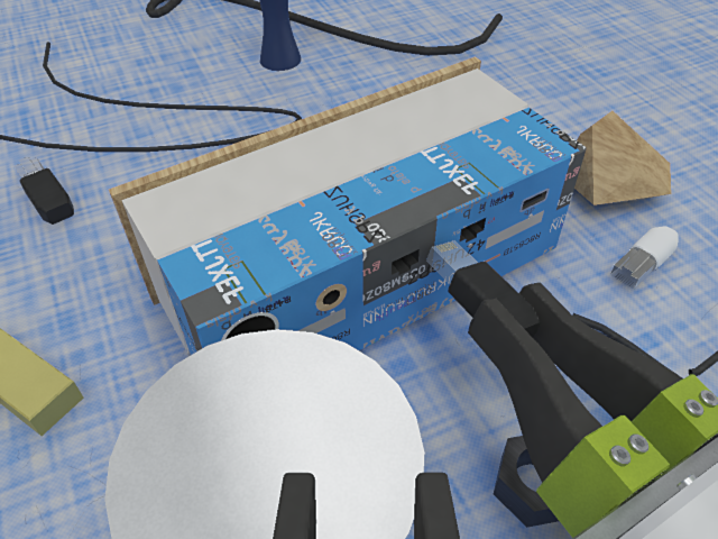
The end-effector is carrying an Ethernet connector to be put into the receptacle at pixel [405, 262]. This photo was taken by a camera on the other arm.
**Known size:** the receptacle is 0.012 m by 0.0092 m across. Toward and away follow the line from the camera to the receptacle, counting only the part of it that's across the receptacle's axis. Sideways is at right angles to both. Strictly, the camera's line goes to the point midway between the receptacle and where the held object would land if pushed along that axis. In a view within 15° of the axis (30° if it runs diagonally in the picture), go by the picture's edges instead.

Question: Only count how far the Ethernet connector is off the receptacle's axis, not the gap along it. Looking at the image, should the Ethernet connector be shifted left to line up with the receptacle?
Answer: Yes
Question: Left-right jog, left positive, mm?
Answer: 12.2 mm
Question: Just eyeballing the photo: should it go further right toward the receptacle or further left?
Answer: It should go further left.
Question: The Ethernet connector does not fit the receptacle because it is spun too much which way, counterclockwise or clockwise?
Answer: clockwise
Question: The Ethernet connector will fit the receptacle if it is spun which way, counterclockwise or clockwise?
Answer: counterclockwise
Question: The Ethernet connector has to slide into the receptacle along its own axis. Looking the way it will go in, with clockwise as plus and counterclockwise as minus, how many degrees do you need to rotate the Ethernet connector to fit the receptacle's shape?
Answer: -14°
